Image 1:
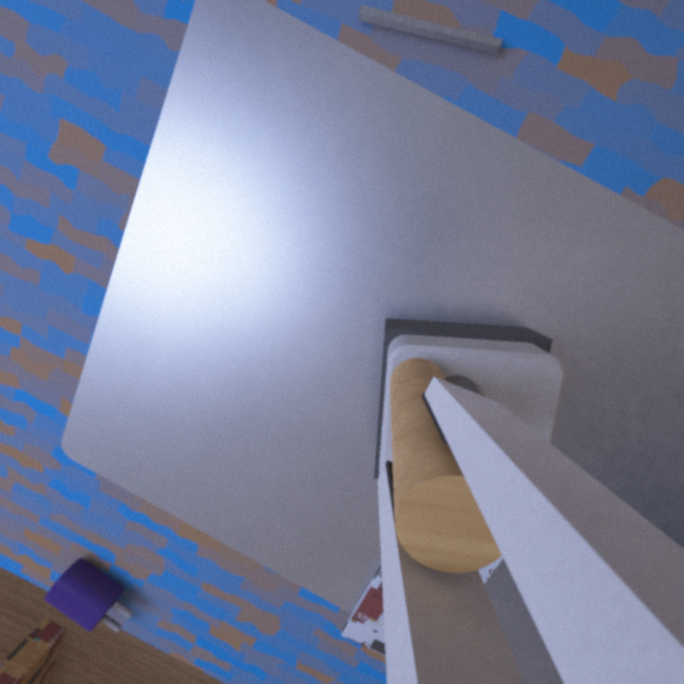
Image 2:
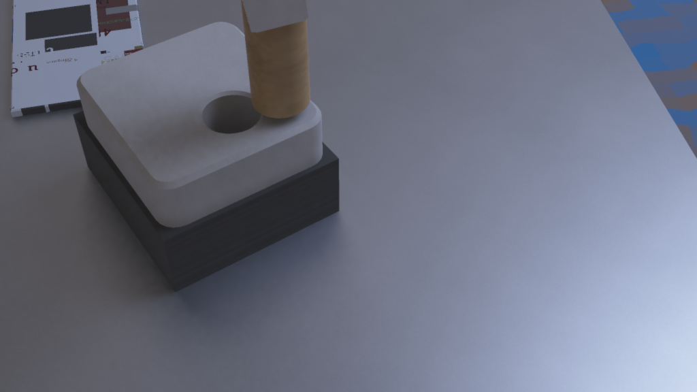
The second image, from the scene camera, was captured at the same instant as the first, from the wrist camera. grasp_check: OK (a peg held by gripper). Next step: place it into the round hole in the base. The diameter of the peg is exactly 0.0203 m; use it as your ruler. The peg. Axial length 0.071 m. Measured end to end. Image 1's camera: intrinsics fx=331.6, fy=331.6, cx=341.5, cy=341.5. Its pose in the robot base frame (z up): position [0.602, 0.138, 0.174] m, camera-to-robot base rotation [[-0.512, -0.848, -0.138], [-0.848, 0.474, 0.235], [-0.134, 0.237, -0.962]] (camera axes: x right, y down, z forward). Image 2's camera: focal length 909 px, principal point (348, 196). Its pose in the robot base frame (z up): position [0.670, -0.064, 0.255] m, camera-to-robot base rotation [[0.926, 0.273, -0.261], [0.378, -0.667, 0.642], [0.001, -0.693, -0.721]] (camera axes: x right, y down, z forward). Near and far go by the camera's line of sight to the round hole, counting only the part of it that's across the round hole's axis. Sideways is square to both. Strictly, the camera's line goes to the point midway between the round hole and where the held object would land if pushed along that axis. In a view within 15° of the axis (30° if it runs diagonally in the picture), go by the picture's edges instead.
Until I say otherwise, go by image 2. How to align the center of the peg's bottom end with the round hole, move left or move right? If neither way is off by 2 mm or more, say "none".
Left
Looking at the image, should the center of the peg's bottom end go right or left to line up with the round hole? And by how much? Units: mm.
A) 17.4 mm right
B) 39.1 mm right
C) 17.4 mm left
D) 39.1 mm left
C
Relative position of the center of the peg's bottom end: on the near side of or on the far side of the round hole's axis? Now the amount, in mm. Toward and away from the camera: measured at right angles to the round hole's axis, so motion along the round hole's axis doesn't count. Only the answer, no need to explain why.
Far side, 0.5 mm
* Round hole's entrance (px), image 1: (455, 401)
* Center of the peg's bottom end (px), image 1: (416, 383)
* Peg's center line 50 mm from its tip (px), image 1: (435, 458)
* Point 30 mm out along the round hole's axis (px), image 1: (474, 441)
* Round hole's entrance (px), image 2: (231, 111)
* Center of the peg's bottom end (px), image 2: (280, 98)
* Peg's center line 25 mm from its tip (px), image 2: (276, 39)
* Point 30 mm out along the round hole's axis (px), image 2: (222, 40)
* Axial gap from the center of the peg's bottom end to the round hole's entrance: 3.4 mm
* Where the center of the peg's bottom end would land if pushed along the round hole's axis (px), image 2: (281, 106)
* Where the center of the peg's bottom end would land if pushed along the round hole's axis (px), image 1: (415, 380)
